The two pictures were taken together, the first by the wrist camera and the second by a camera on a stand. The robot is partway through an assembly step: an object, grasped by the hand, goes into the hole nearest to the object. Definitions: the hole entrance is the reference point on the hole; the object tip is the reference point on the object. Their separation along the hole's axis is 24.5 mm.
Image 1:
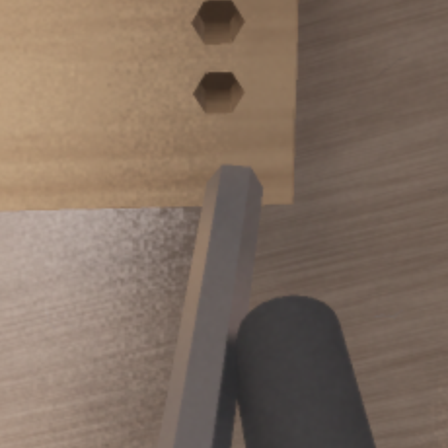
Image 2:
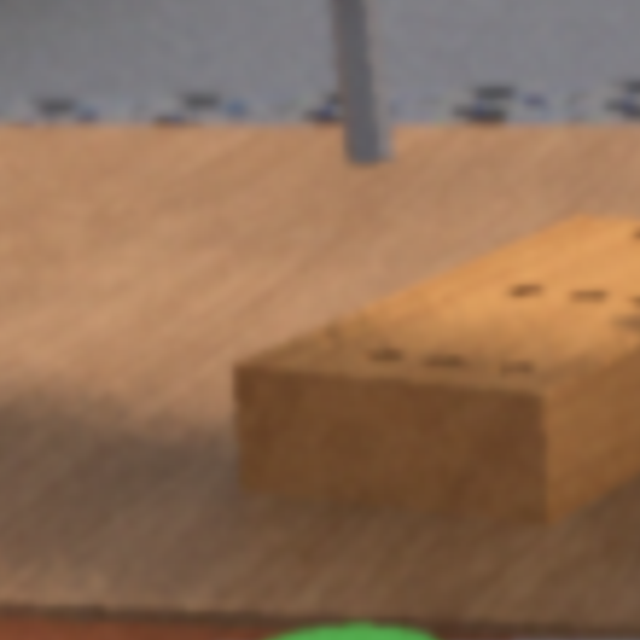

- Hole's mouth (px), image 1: [218, 93]
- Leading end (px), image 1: [235, 183]
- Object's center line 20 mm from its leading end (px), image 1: [216, 307]
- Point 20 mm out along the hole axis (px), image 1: [223, 167]
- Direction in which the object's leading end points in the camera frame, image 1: [0.18, -0.63, 0.76]
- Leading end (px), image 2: [370, 165]
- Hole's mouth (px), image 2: [382, 355]
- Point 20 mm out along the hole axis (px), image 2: [374, 199]
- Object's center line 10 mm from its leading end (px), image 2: [362, 83]
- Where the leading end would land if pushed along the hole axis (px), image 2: [380, 358]
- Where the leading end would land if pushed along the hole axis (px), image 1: [228, 89]
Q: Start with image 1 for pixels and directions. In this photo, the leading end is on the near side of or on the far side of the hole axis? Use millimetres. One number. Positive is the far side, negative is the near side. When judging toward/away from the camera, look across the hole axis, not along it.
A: 0
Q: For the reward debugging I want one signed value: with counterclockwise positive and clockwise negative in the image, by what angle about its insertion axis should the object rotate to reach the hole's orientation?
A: 4°
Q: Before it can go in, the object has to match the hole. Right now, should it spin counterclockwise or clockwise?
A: counterclockwise
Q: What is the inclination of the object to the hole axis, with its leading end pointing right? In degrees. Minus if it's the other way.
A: 8
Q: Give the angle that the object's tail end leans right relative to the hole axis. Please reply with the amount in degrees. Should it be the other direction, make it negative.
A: -8
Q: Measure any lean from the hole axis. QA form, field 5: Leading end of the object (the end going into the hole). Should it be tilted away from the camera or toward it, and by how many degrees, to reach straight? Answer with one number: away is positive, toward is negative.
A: 8°
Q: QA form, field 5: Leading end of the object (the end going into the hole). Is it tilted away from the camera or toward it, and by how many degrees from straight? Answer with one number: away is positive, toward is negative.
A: -8°
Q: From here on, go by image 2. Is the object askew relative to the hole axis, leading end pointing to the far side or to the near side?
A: Near side
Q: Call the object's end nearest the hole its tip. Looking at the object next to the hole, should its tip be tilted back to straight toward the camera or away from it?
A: Its tip should be tilted back away from the camera.
